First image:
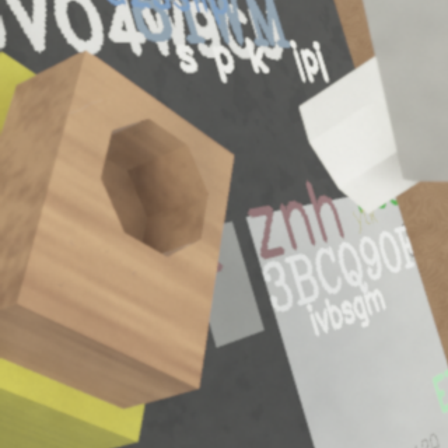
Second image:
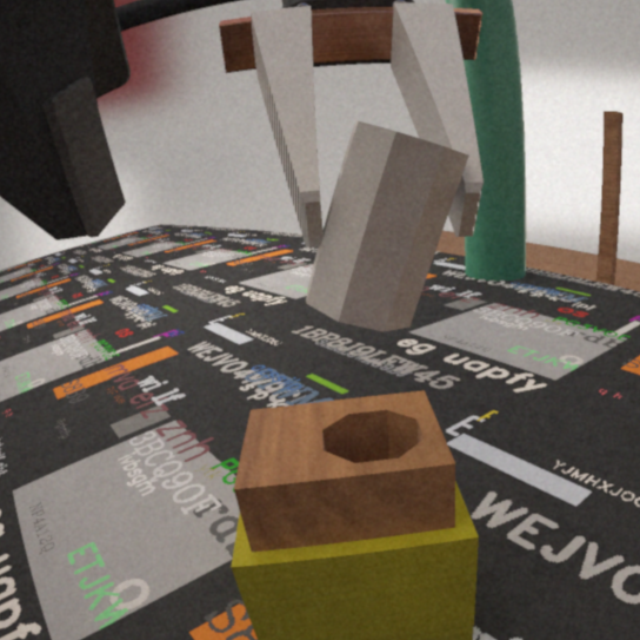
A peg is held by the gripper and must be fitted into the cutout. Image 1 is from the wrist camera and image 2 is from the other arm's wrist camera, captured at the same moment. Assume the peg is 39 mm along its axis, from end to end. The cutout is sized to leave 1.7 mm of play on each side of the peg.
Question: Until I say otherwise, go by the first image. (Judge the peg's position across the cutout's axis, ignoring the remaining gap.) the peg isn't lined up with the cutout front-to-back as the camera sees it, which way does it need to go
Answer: forward, toward the camera

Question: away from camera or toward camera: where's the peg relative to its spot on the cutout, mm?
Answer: away from camera, 5.8 mm

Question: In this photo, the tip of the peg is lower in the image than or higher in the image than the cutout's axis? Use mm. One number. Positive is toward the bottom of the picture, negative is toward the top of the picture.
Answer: +7.4

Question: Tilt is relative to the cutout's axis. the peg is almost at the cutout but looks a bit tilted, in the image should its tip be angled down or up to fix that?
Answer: its tip should be angled up.

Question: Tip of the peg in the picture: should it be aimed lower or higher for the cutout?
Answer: higher

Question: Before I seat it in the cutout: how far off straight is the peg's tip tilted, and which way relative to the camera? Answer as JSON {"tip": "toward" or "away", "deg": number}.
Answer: {"tip": "toward", "deg": 16.4}

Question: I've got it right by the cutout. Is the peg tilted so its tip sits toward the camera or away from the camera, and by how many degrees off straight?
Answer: Tip toward the camera, 16.4°
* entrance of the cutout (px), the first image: (157,186)
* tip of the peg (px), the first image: (339,157)
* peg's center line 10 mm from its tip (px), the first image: (384,128)
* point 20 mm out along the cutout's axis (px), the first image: (235,155)
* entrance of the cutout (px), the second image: (371,434)
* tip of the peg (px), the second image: (357,307)
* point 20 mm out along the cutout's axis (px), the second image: (365,364)
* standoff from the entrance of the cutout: 37.5 mm
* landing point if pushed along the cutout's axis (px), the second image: (369,453)
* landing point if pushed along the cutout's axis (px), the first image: (190,213)
